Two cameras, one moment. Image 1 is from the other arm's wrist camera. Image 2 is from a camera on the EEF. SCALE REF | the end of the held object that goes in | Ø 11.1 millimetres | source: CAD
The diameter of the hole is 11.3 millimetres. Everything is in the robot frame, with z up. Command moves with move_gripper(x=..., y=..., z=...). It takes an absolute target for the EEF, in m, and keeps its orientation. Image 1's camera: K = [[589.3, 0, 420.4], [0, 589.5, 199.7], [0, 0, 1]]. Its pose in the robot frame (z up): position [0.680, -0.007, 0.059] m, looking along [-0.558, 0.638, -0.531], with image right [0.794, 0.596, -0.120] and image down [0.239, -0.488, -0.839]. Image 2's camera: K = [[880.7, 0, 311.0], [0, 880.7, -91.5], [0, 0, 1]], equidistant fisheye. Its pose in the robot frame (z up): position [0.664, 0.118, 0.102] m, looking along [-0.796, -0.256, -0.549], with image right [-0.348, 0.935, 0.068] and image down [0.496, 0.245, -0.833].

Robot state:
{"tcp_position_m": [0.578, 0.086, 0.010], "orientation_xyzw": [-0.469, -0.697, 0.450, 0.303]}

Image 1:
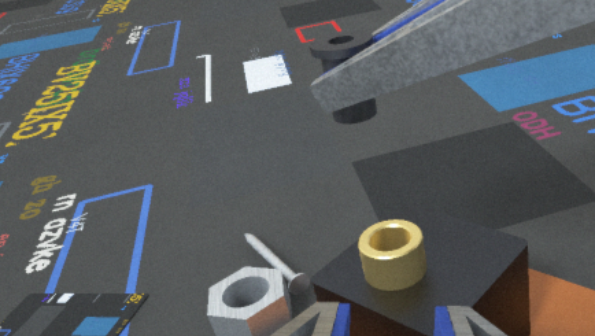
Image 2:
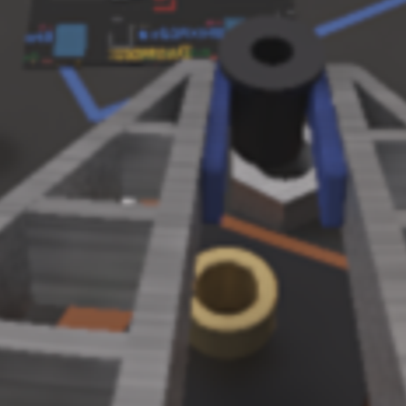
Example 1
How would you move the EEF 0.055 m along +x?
move_gripper(x=0.633, y=0.086, z=0.010)
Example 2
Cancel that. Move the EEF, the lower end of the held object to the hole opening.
move_gripper(x=0.586, y=0.083, z=-0.023)
